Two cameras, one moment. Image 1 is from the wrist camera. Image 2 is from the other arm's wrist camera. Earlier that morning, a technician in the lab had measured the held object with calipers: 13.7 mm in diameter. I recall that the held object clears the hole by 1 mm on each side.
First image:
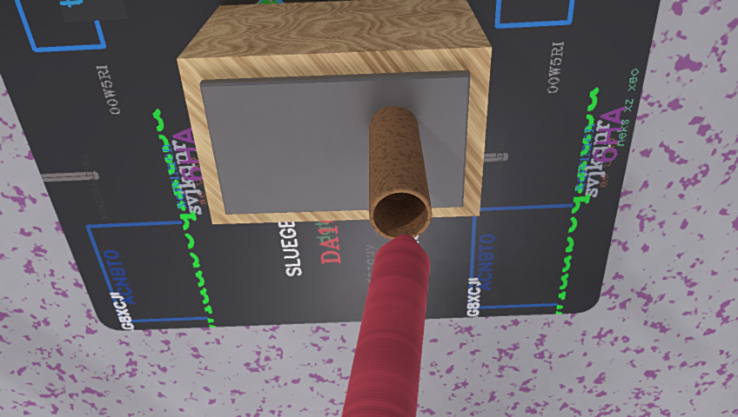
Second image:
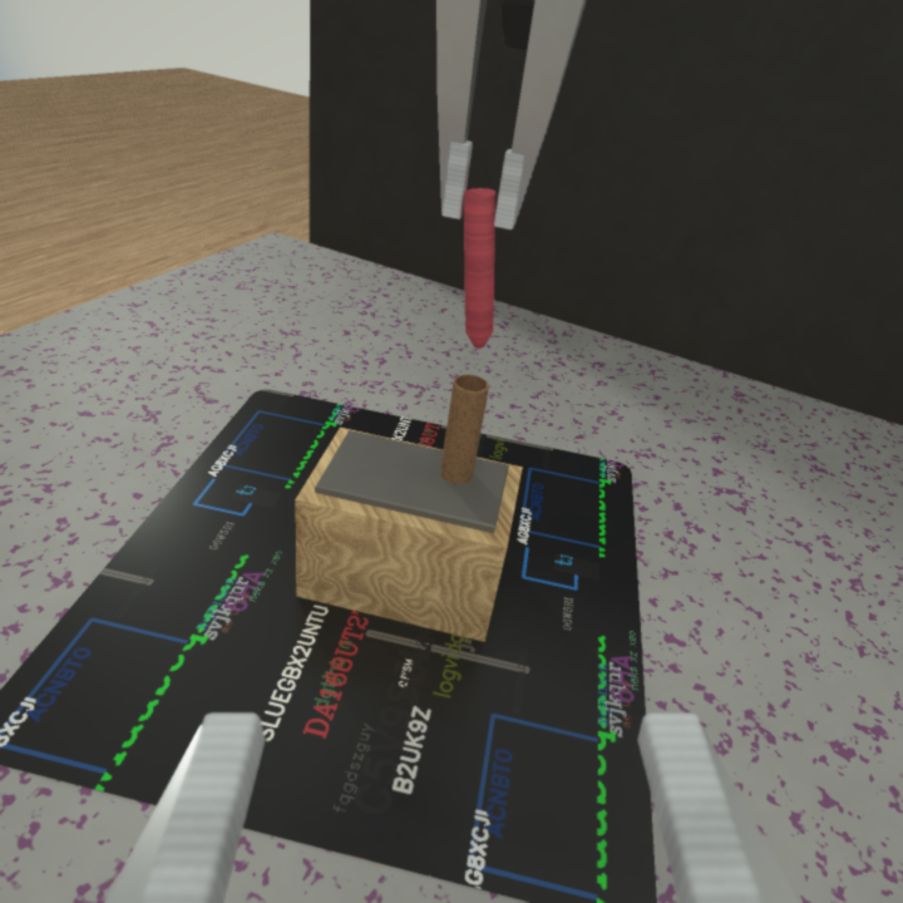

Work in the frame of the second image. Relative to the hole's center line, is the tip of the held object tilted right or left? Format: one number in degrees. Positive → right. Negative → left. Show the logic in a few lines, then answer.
Tip at (479,345)
50 mm back along its center line: (479,245)
If it were straight, that would be at (495,246)
The difference has a component of 16.0 px left
At about 2.23 px/mm, that's 16.0 / 2.23 = 7.2 mm
Its rear end leans asin(7.2 / 50) = 8° that way, so its tip points right
=> 8
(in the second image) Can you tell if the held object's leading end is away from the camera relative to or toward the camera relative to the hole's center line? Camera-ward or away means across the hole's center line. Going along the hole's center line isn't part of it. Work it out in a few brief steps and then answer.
The second image: tip at (479,345), hole at (471,383)
The first image: tip at (405,242), hole at (400,215)
Let g be the gap along the axis, d the offset away from the second image's camera, and s the offset to the right in the second image
s ≈ 0.8 mm
In the second image it looks 18.5 mm out along the axis: 0.87 g + 0.49 d = 18.5
In the first image it looks 6.9 mm out along the axis: 0.55 g - 0.83 d - 0.03 s = 6.9
Solving: g = 18.9 mm, d = 4.2 mm
=> Away
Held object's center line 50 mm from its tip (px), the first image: (380,403)
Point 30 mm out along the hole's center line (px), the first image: (405,283)
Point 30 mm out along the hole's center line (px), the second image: (480,328)
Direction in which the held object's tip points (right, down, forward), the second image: [0.02, 0.81, 0.58]
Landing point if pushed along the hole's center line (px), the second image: (473,379)
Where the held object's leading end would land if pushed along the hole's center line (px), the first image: (401,203)
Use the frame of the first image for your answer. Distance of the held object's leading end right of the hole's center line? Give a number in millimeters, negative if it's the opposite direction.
0.7
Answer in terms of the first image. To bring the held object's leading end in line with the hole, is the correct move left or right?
Left
